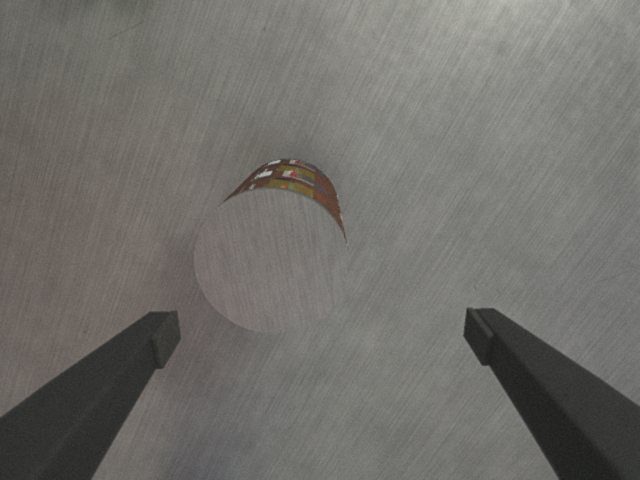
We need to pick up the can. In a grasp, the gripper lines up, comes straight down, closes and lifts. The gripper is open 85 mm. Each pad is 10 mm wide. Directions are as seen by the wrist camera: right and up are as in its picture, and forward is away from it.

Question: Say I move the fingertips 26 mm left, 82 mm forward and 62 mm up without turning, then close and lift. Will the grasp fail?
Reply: Yes.
